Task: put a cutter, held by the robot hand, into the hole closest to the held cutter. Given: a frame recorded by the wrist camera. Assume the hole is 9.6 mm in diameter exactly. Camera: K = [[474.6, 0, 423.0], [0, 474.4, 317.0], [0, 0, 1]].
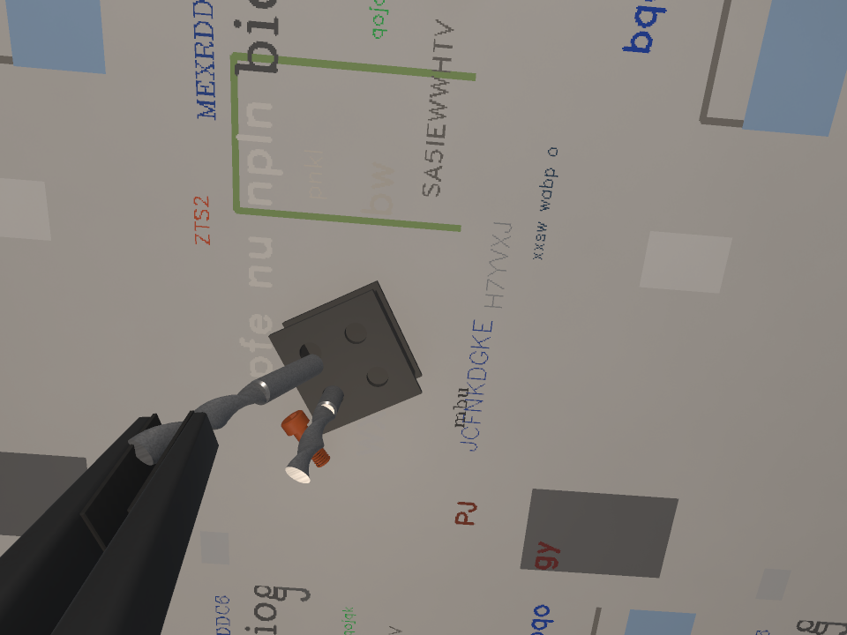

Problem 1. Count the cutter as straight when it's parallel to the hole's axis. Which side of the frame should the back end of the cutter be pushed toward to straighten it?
Right
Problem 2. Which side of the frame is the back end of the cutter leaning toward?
Left
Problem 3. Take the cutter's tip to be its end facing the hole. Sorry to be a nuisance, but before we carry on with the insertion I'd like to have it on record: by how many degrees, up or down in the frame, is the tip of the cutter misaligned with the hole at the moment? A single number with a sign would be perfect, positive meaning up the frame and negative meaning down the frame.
-4°
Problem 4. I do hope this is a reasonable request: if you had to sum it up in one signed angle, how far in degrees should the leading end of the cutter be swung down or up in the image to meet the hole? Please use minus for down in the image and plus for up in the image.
+4°
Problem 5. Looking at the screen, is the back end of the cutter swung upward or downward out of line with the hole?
upward
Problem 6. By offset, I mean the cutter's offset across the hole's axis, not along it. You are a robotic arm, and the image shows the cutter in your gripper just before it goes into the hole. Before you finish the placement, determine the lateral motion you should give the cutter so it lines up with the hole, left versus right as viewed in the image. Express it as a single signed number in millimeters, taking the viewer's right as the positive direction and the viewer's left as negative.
-4 mm
